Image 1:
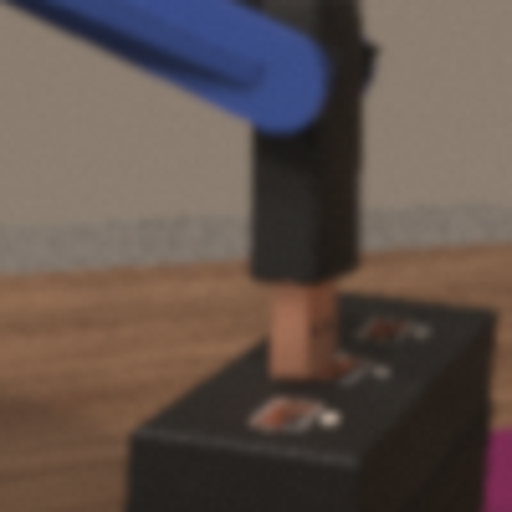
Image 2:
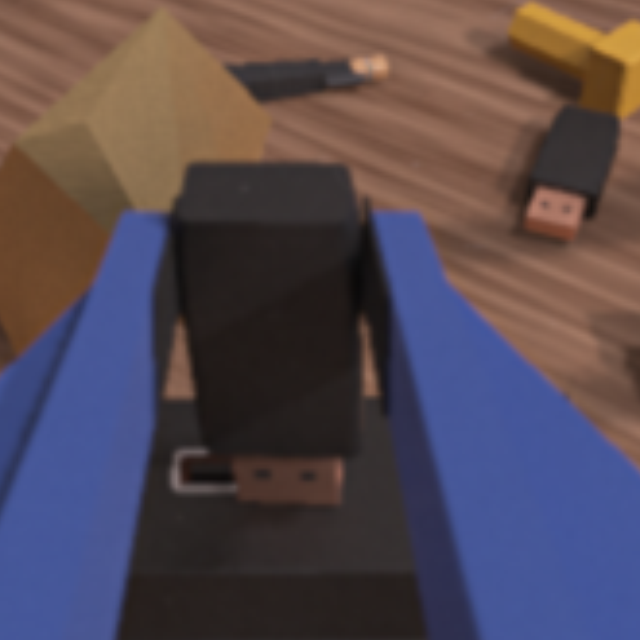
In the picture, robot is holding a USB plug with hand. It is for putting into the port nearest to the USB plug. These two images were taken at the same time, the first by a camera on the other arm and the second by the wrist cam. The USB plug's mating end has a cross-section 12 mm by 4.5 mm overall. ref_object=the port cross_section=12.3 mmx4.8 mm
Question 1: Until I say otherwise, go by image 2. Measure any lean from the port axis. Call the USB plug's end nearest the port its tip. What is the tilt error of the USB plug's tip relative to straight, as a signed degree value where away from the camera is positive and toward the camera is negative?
+4°
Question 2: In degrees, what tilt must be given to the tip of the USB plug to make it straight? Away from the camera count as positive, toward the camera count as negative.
-4°
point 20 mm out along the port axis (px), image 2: x=223, y=353
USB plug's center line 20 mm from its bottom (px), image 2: x=280, y=379
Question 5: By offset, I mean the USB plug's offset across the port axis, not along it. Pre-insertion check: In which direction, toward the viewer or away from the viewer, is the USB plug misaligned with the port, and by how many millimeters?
Toward the viewer, 3.4 mm
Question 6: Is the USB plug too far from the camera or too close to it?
Too close to the camera, by 3.4 mm.
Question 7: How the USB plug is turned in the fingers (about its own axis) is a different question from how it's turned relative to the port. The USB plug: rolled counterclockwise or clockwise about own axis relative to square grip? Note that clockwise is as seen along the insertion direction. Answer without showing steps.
clockwise
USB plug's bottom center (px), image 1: x=304, y=371
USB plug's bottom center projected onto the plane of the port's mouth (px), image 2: x=289, y=491
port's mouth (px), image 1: x=341, y=368
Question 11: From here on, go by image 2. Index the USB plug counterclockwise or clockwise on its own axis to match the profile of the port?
counterclockwise
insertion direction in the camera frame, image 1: [-0.07, 0.99, 0.15]
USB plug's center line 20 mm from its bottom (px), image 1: x=306, y=214
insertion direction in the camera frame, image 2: [0.01, 0.81, 0.59]
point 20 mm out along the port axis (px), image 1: x=353, y=216
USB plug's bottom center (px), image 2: x=289, y=487
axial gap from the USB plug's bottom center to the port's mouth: 0.7 mm
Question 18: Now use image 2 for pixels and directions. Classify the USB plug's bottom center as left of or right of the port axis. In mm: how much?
right, 7.1 mm
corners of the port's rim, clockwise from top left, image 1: x=311, y=375, x=334, y=357, x=369, y=361, x=348, y=380
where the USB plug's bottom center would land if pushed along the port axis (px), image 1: x=303, y=376
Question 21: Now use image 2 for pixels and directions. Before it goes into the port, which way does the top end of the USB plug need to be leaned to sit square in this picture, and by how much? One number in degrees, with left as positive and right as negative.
-3°
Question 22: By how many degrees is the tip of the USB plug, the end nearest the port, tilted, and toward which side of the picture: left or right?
3° to the right
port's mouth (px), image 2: x=229, y=470
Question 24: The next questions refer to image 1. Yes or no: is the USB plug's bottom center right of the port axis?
no
